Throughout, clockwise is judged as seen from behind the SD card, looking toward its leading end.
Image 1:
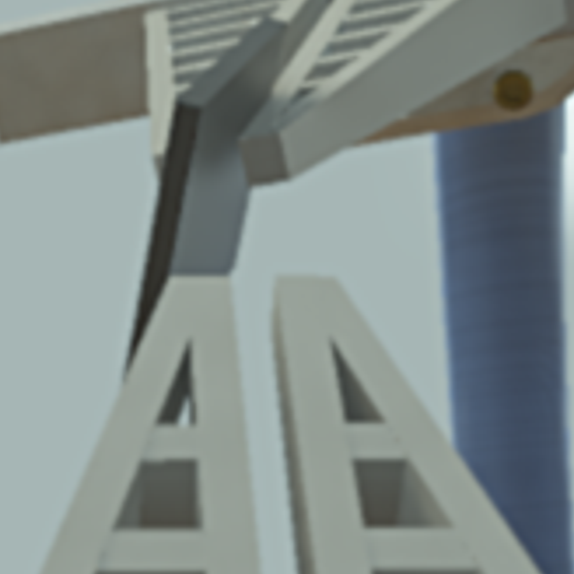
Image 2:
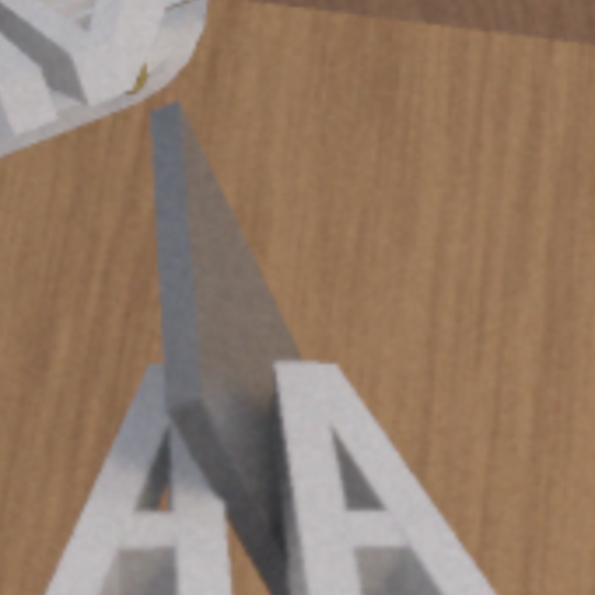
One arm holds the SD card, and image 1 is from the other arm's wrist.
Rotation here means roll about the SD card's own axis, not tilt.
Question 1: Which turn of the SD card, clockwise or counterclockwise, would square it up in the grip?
clockwise
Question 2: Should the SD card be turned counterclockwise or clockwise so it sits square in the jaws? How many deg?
clockwise, 24 deg
